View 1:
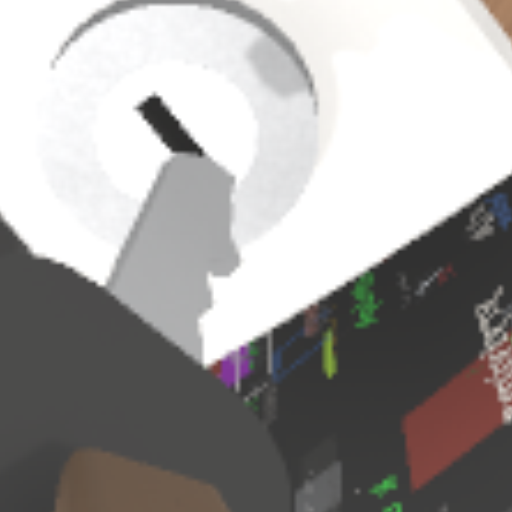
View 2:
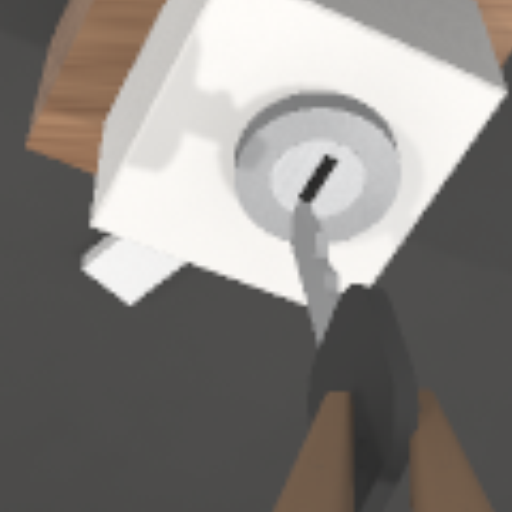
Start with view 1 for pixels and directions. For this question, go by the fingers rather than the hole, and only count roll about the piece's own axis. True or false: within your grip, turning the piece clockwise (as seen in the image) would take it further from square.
True

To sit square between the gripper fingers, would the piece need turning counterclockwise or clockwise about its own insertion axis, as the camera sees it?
Counterclockwise

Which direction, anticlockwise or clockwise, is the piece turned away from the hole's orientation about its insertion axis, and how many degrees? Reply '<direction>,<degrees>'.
anticlockwise,12

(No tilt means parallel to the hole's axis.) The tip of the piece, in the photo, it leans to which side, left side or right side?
right

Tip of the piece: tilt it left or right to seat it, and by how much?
Left by 8°

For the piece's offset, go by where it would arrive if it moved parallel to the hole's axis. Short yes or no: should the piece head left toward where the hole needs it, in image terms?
Yes

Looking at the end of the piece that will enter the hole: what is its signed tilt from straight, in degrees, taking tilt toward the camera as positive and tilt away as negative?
6°

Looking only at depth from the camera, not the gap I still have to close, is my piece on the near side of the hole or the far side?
It's on the near side.

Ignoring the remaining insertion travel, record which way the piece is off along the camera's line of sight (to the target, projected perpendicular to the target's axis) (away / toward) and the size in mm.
Toward, 2.0 mm

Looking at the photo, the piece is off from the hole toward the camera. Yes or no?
Yes
